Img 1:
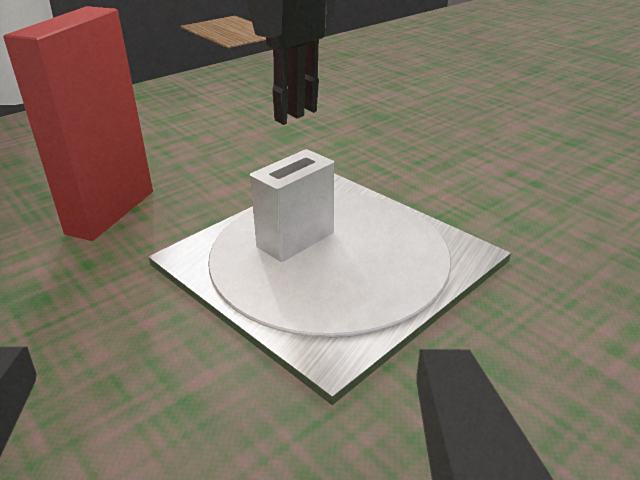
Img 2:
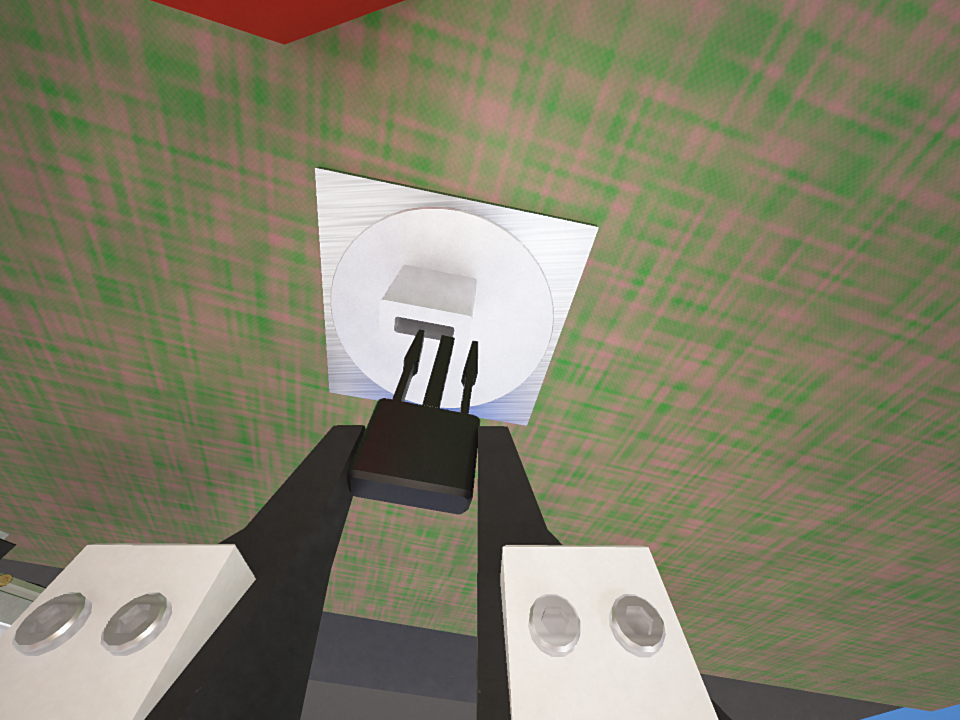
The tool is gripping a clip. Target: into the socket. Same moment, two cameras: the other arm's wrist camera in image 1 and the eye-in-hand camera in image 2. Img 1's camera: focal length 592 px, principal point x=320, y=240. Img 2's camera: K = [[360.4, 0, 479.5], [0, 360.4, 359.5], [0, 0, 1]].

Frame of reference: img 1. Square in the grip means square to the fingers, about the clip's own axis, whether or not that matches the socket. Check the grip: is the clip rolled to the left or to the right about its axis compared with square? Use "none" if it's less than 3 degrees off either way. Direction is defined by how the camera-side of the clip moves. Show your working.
Across its tip, its midline runs from x=278, y=122 to x=312, y=109
Square in the fingers, that would run from x=281, y=124 to x=309, y=107
So it's rolled about 10° to the left
=> left
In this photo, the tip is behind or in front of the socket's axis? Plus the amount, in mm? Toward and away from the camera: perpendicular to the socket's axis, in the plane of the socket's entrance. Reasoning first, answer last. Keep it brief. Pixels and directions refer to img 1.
Img 1: tip at x=295, y=115, socket at x=292, y=167
Img 2: tip at x=447, y=342, socket at x=424, y=329
Let g be the gap along the axis, d the offset away from img 1's camera, and s the offset to the right in img 1
s ≈ 2.1 mm
In img 1 it looks 20.8 mm out along the axis: 0.89 g + 0.46 d = 20.8
In img 2 it looks 1.4 mm out along the axis: 0.52 g - 0.73 d + 0.44 s = 1.4
Solving: g = 17.3 mm, d = 11.7 mm
=> 11.7 mm behind
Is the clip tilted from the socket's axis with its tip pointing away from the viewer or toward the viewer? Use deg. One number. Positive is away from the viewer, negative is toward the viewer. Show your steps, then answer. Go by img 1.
If it were straight, the clip would be seen about 68° from end-on
It's seen about 64° from end-on
Its back end leans 68 - 64 = 4° toward the viewer, so its tip points away from the viewer
=> +4
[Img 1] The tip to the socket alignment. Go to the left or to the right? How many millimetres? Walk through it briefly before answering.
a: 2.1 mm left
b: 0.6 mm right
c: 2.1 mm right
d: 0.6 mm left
Tip at x=295, y=115, socket at x=292, y=167
Gap along the axis ≈ 17.4 mm
Pushed straight in, it lands at x=297, y=154
Its miss has a component of 5.2 px to the right
Scale that way ≈ 2.43 px/mm
Offset = 5.2 / 2.43 = 2.1 mm
=> a
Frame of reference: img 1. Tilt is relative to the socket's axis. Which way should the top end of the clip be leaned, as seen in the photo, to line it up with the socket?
Left
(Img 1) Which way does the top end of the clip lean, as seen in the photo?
Right
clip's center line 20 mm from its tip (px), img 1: x=296, y=67
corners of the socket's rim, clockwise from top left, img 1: x=267, y=174, x=305, y=156, x=316, y=161, x=278, y=179
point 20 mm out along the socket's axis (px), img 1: x=290, y=121
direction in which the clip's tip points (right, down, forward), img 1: [-0.03, 0.78, 0.62]
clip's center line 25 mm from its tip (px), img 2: x=432, y=401
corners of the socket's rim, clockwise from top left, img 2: x=394, y=315, x=455, y=327, x=452, y=342, x=393, y=332
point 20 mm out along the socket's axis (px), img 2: x=412, y=361
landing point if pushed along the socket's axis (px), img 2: x=453, y=316
